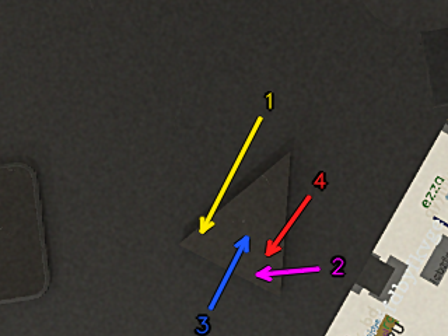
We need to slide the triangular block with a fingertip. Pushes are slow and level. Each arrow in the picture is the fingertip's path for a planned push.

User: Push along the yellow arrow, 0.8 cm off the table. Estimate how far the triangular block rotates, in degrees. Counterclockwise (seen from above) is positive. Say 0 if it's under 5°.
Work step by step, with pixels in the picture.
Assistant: The push goes from (260, 118) to (202, 231).
In the picture, it goes mostly down.
The center of mass is at (249, 230).
The push's line passes left of the center of mass.
Pushing down, left of the center of mass, turns it counterclockwise.
Answer: 13
